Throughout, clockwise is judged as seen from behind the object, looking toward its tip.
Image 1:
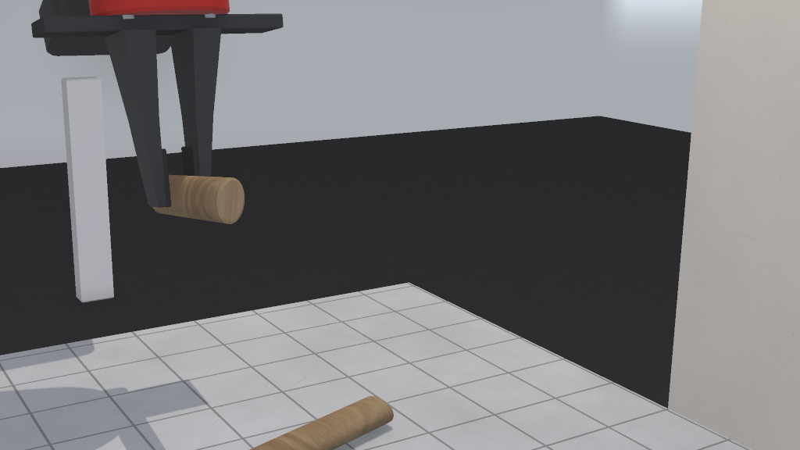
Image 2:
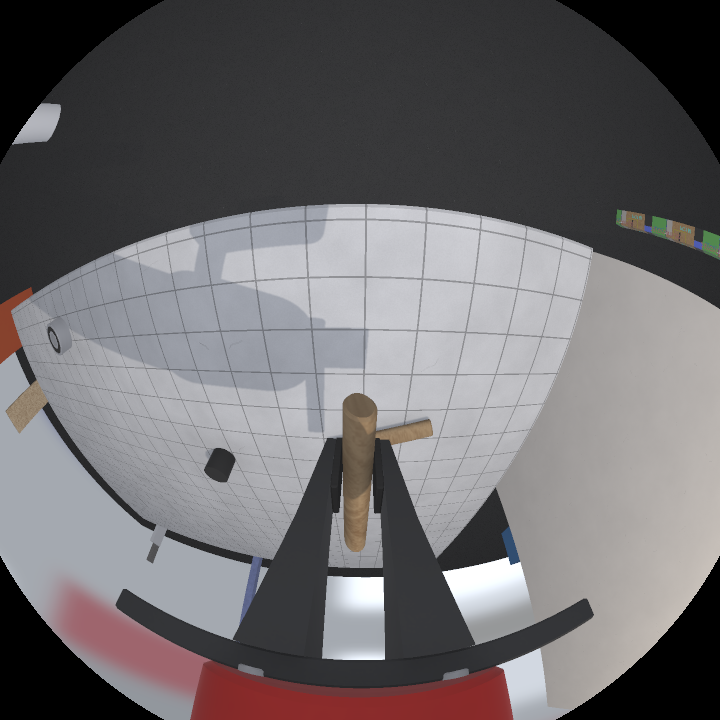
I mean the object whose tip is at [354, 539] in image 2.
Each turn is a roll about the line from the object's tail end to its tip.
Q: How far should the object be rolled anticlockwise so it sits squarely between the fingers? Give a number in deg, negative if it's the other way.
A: -10.0
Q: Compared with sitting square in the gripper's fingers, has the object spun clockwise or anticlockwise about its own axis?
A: anticlockwise
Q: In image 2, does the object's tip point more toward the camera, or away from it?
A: away
